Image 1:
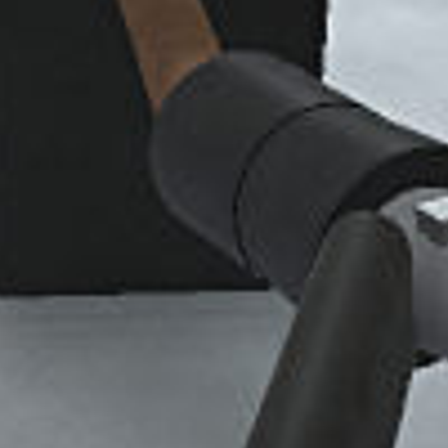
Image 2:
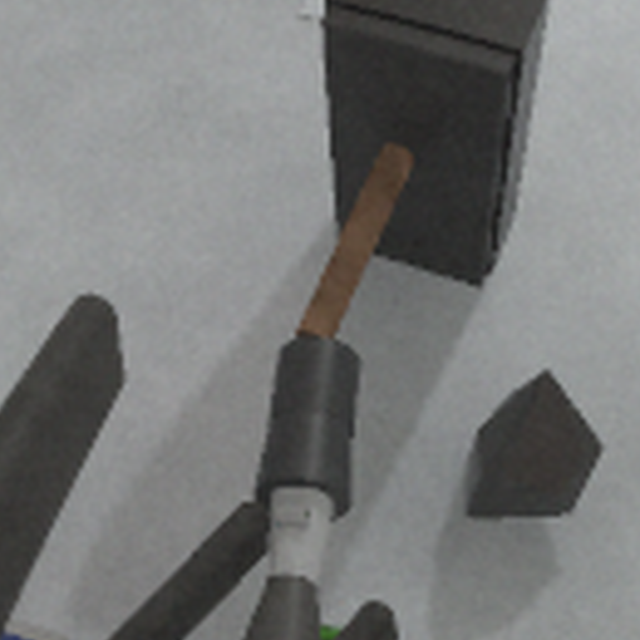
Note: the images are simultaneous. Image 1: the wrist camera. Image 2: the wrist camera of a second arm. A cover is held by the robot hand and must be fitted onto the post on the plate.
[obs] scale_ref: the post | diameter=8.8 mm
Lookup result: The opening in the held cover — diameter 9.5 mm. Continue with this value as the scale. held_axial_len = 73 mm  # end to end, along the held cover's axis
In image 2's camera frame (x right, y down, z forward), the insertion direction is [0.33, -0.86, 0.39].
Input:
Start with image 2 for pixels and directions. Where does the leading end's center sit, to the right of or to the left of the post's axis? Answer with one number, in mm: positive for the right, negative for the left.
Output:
3.3
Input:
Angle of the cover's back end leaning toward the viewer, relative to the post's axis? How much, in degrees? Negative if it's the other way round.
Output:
11.2
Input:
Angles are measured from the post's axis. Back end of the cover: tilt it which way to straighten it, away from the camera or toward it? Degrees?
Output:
Away from the camera, 11.2°
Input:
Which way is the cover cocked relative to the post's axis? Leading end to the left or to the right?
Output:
left
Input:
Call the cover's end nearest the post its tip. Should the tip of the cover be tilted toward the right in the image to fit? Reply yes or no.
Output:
yes
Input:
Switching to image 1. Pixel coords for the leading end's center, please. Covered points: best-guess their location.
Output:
(238, 143)
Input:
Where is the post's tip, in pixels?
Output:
(203, 118)
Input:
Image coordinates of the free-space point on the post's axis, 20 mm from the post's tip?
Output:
(235, 205)
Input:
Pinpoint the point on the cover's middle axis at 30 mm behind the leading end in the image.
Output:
(384, 237)
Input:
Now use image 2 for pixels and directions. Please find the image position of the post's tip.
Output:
(312, 341)
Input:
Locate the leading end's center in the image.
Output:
(319, 359)
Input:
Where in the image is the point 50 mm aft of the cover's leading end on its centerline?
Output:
(294, 559)
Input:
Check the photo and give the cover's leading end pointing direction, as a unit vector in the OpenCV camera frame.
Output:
[0.06, -0.85, 0.52]
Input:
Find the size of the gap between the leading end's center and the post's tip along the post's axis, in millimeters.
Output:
3.2 mm
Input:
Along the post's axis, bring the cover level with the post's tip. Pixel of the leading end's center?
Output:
(324, 347)
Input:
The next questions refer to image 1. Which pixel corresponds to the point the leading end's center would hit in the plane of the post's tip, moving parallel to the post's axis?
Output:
(232, 130)
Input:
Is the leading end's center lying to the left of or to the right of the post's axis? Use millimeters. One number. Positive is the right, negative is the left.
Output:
2.4
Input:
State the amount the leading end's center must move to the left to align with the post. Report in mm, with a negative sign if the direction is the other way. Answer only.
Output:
2.4
